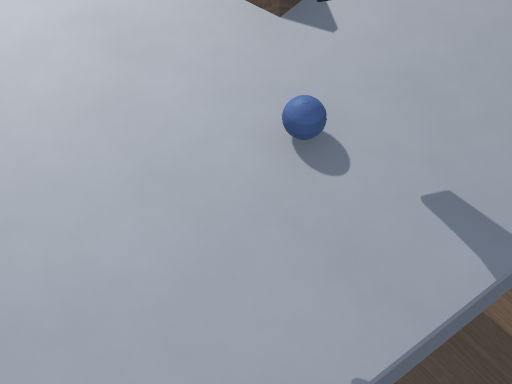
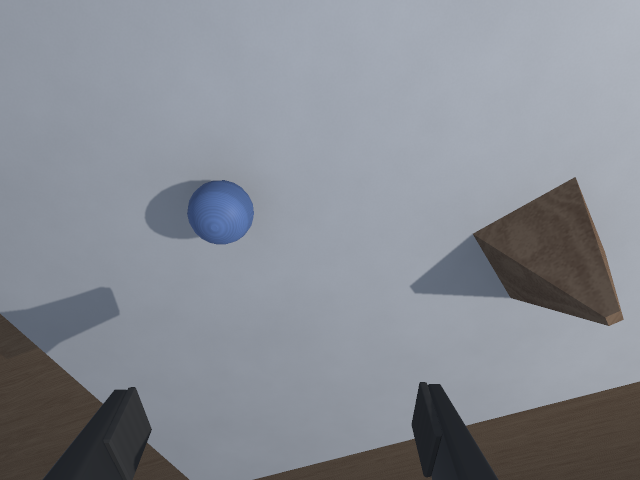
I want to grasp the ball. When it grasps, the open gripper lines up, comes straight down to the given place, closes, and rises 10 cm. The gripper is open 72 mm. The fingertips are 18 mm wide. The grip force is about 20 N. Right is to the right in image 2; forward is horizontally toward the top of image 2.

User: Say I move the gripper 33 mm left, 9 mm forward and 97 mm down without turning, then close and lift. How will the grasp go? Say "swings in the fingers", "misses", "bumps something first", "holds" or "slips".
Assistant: holds
